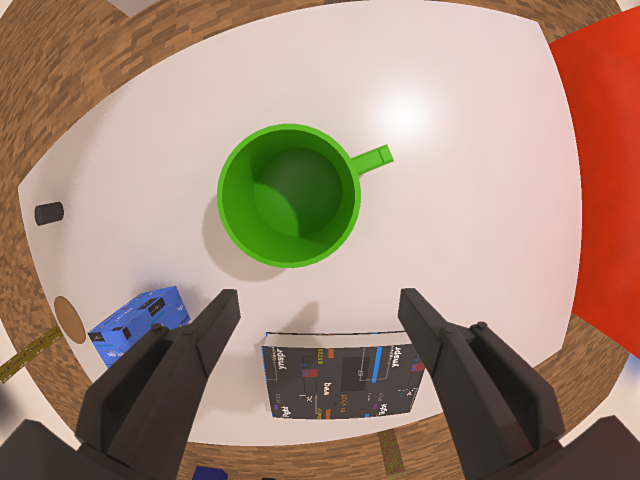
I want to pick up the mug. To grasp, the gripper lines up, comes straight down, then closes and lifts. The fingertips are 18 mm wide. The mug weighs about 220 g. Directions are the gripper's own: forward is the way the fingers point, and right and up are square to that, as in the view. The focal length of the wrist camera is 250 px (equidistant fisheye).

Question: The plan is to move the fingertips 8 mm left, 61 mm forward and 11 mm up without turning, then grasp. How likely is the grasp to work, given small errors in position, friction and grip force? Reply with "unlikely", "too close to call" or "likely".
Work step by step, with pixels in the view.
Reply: Open fingertips: (250, 253) and (365, 252)
Their height above the table: 47 mm
Way in: clear.
The fingers overlap it by 34 mm from their tips.
They meet a corner or a slope.
That's too steep for friction to hold.
Answer: unlikely
